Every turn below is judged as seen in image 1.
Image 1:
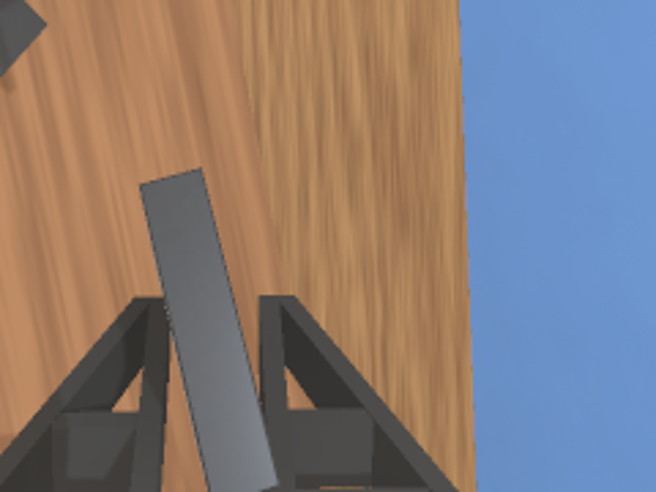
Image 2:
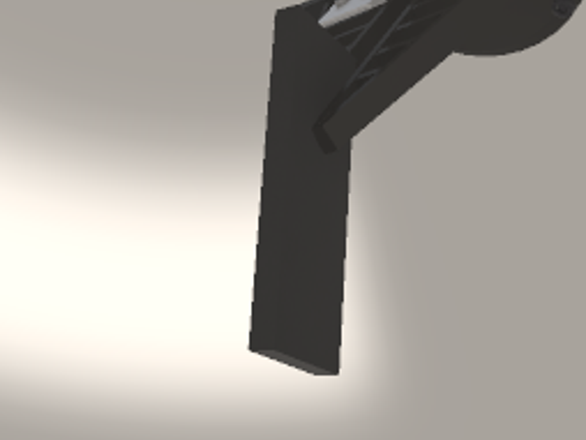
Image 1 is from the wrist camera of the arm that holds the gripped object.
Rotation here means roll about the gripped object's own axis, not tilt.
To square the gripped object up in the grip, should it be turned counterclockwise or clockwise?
Clockwise
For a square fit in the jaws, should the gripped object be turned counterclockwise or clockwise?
Clockwise
